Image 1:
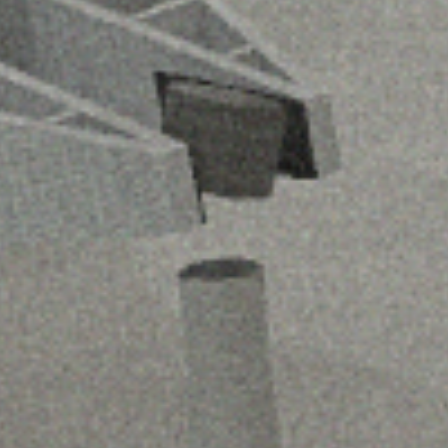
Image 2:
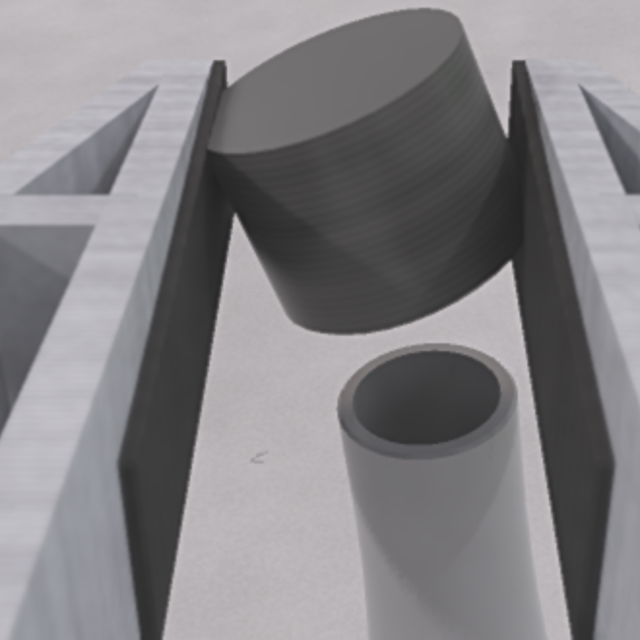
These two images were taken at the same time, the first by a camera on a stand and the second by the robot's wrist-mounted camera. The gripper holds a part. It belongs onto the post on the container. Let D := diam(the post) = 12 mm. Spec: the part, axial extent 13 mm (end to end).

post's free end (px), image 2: (426, 395)
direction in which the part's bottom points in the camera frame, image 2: [0.37, 0.84, 0.40]
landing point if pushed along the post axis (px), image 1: (218, 268)
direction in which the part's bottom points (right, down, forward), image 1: [-0.18, 0.95, 0.27]
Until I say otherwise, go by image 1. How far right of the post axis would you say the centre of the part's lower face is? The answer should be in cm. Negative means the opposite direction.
0.0
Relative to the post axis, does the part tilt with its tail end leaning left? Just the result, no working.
no
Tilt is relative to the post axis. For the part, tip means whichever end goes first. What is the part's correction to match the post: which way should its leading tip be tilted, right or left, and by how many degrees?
Right, 14 degrees
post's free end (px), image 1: (221, 269)
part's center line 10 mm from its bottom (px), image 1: (225, 114)
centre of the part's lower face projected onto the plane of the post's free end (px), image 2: (425, 402)
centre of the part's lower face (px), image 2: (406, 254)
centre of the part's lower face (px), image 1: (212, 186)
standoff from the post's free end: 1.2 cm
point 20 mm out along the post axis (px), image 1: (210, 126)
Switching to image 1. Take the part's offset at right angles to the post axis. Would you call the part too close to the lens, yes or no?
No
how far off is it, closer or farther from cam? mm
farther, 1 mm
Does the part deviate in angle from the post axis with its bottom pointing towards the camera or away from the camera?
towards
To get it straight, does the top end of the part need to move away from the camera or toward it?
Toward
